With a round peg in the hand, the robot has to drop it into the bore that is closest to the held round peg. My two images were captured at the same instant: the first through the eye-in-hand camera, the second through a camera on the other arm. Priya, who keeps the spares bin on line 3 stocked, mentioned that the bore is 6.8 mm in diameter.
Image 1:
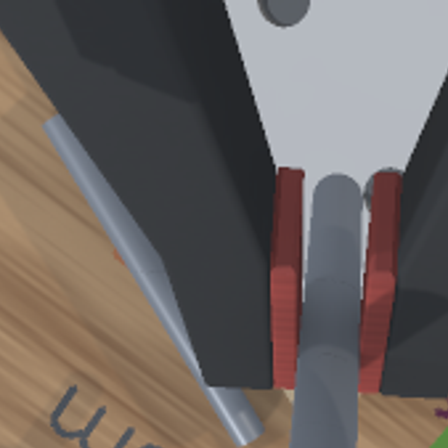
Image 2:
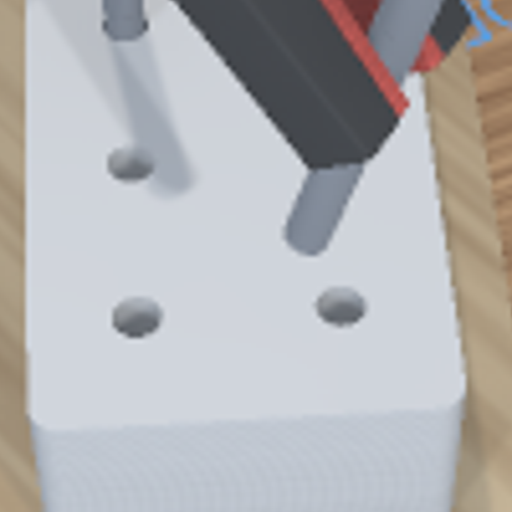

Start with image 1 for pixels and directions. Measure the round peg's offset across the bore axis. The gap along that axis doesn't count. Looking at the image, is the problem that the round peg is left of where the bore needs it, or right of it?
It's left of it.

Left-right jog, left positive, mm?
-7 mm

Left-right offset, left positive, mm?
7 mm

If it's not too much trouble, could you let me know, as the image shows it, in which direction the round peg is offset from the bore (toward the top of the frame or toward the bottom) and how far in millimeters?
Toward the top of the frame, 2 mm

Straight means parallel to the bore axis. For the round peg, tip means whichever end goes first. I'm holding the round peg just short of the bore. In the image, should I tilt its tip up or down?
Down
